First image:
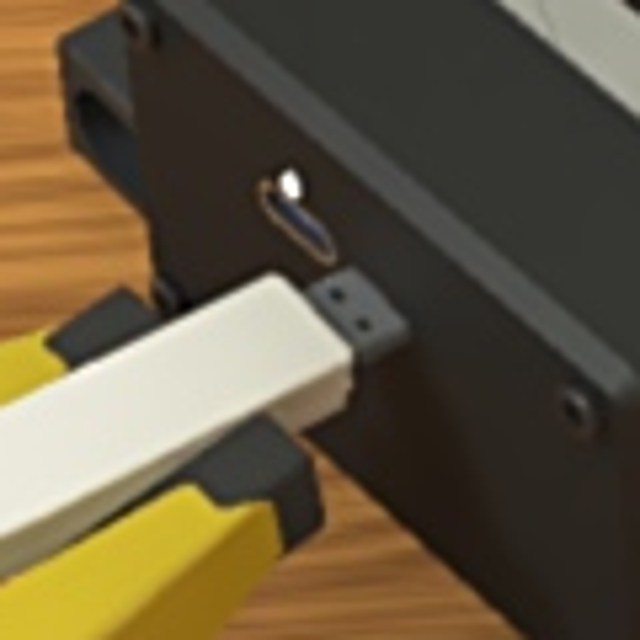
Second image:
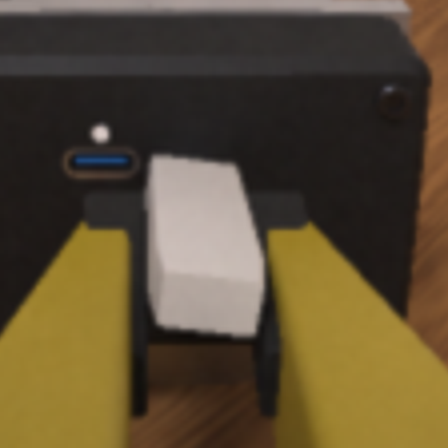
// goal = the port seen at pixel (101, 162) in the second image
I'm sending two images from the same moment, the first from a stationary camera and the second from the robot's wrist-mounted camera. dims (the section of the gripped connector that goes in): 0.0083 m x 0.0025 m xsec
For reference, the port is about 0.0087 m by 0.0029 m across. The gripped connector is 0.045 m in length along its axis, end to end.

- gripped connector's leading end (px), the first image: (381, 304)
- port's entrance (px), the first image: (297, 222)
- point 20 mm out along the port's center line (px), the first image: (98, 342)
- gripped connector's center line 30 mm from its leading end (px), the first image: (77, 457)
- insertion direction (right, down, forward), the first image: [0.75, -0.44, 0.49]
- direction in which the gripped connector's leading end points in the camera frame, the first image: [0.74, -0.35, 0.57]
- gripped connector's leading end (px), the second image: (188, 167)
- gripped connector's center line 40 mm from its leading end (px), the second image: (207, 285)
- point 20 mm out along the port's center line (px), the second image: (96, 233)
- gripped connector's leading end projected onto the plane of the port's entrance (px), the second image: (188, 166)
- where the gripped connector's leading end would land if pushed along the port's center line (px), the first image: (384, 302)
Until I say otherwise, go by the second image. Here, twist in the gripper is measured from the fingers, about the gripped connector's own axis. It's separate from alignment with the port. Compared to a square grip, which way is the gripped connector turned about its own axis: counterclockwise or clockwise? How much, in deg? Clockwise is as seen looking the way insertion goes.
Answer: clockwise, 8°
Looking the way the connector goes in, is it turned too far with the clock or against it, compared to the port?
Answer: With it
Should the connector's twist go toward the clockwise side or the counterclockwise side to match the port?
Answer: counterclockwise
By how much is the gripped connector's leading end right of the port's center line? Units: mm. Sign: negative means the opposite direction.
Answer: 11.3
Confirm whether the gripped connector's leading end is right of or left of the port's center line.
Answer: right
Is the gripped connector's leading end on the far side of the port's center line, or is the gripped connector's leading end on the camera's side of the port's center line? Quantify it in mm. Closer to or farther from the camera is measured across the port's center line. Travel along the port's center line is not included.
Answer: far side, 0.7 mm
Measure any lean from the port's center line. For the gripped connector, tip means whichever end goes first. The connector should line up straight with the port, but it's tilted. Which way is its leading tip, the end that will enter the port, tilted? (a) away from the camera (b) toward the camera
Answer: a
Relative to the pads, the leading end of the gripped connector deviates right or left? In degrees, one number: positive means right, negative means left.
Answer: 0
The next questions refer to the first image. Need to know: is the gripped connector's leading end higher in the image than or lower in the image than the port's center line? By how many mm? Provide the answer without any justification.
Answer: lower, 9.1 mm
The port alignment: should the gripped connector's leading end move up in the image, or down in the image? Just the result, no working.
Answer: up
